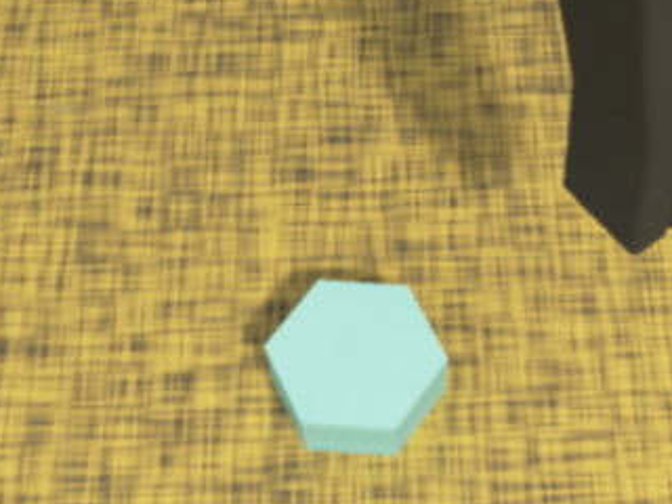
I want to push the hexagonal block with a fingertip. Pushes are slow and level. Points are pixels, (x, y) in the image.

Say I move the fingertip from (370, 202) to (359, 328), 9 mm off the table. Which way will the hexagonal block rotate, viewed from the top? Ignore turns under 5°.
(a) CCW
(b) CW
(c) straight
c
